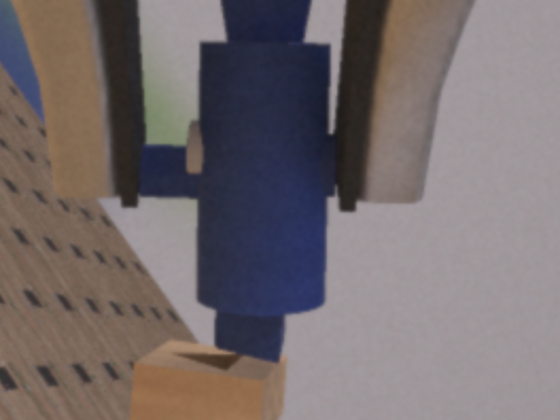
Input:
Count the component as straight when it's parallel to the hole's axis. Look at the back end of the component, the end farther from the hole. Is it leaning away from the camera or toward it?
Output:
Toward it
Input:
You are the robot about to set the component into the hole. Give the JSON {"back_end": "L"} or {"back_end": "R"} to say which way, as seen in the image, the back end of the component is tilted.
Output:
{"back_end": "L"}
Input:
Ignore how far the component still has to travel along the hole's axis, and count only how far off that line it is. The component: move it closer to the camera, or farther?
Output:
Farther
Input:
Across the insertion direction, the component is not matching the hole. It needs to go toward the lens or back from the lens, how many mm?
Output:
Back from the lens, 4.6 mm.
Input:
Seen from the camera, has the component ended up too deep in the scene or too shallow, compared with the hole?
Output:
Too shallow
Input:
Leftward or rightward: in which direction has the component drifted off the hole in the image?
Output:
Rightward
